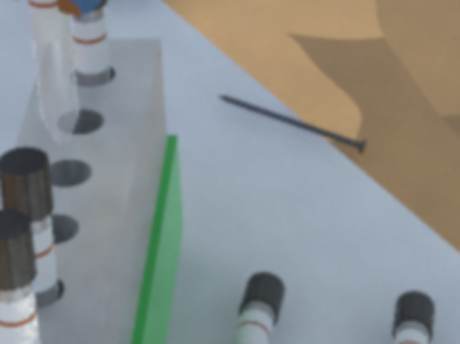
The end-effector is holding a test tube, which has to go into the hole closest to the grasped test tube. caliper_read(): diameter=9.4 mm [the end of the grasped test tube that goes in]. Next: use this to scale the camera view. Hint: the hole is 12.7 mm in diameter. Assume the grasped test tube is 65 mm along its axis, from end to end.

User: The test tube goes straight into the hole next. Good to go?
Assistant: Yes. It's lined up and straight, so guide it straight in.
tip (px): (63, 143)
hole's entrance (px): (67, 173)
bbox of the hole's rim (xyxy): [42, 159, 92, 187]
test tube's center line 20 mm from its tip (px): (55, 75)
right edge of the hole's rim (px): (92, 170)
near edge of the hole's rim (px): (69, 187)
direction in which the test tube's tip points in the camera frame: [0.07, 0.88, 0.47]
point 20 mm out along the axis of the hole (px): (61, 106)
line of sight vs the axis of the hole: 56 deg
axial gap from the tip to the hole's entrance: 0.0085 m
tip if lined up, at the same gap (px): (64, 145)
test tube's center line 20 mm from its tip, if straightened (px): (56, 75)
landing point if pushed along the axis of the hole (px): (65, 171)
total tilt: 1 deg
